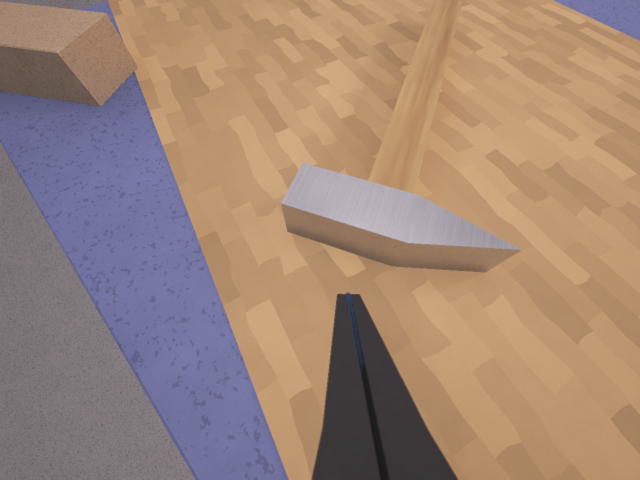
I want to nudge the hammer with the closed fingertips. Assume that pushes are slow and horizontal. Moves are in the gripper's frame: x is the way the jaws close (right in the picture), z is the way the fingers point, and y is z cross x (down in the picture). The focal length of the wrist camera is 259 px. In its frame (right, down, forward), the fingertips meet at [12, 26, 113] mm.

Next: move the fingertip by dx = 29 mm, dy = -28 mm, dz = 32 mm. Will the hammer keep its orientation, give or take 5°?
No
